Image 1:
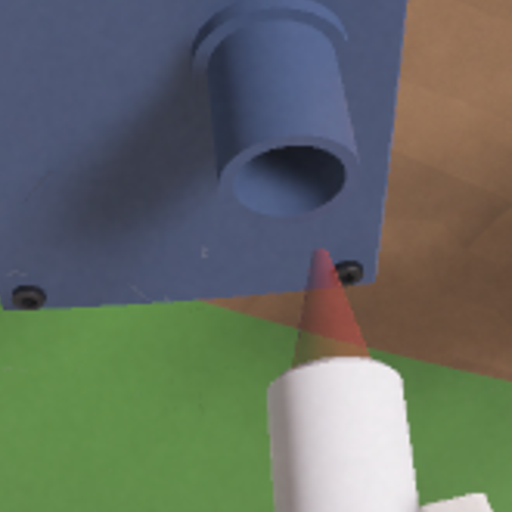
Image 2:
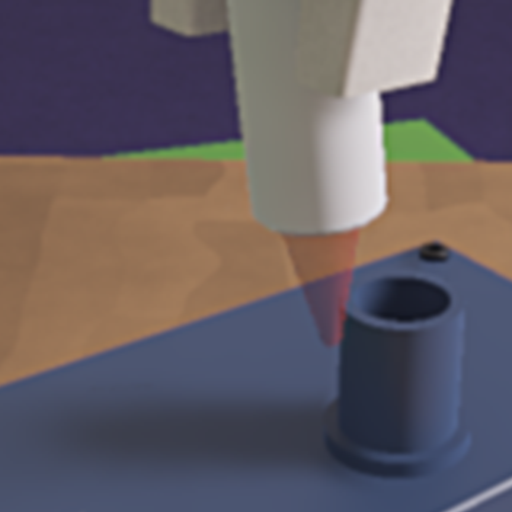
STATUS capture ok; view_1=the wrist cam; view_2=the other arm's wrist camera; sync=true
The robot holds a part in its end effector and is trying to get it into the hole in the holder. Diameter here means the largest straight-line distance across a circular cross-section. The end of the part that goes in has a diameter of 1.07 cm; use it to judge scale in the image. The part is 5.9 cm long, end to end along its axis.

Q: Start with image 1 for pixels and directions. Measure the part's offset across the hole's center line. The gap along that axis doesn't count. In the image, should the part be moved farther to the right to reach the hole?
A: No
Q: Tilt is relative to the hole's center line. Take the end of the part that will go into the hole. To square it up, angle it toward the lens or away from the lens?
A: Away from the lens
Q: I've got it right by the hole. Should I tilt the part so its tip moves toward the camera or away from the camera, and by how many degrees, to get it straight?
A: Tip away from the camera, 4°
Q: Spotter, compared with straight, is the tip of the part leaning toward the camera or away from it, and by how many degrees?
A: Toward the camera, 4°
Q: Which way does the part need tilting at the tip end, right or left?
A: Left
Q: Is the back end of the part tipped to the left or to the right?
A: left
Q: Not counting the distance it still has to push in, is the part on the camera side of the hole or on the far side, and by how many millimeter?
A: On the far side, 15.7 mm.
